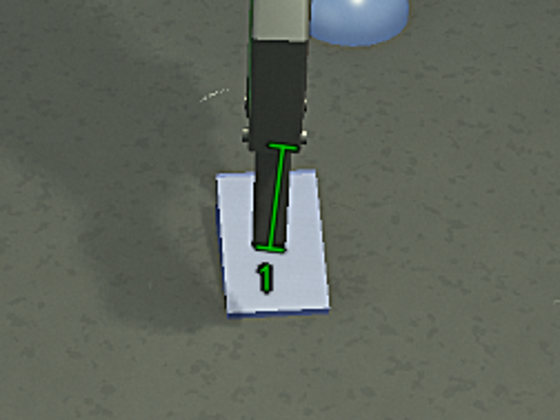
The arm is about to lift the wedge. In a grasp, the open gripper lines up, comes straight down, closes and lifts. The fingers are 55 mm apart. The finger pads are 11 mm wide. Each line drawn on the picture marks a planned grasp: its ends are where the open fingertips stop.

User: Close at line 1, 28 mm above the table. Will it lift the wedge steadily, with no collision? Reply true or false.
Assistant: false
